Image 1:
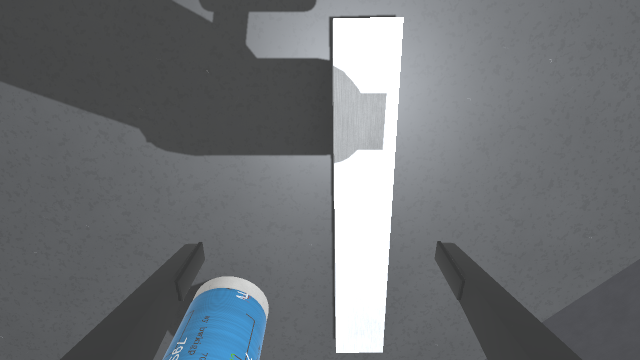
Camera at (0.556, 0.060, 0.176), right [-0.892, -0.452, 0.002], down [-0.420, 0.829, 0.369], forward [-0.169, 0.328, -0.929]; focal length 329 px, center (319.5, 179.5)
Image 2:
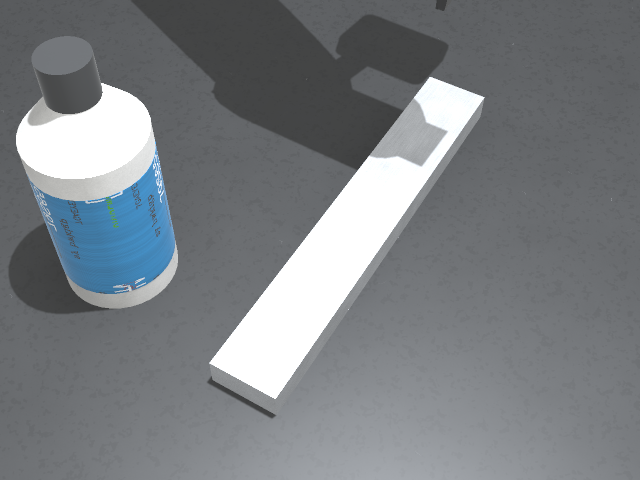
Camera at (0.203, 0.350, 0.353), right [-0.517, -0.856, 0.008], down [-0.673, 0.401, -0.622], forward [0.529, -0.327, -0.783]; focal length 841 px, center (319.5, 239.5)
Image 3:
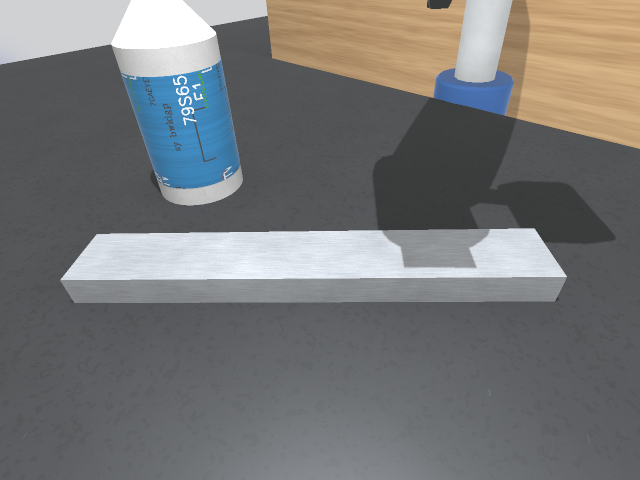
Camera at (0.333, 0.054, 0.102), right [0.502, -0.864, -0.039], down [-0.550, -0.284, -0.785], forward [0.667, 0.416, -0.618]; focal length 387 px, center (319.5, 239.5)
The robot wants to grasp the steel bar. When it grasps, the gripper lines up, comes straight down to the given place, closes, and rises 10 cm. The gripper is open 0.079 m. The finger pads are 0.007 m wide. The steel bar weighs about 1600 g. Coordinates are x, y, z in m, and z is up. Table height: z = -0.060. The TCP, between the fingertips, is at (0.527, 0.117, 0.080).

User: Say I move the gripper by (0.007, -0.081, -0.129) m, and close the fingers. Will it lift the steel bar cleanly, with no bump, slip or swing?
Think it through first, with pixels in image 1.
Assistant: Open fingertips: (305, 30) and (431, 29)
Their height above the table: 0.011 m
Way in: clear.
The fingers overlap it by 0.008 m from their tips.
Width at the pads: 0.041 m
Once gripped, the pads press on it head-on.
Weight: about 1600 g
Center of mass: (361, 213), 0.129 m horizontally from the middle of where it's gripped
That's more twist than the pads can resist.
Answer: No

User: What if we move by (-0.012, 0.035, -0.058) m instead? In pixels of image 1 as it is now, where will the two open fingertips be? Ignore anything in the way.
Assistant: (237, 248) and (382, 247)

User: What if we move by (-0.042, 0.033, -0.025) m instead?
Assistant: (283, 308) and (452, 307)

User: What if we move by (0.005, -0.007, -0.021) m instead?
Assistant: (216, 201) and (418, 200)

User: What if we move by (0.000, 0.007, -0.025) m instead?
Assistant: (218, 229) and (406, 228)

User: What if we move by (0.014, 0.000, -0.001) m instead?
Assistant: (164, 232) and (399, 231)

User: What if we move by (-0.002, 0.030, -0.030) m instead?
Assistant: (207, 265) and (380, 264)
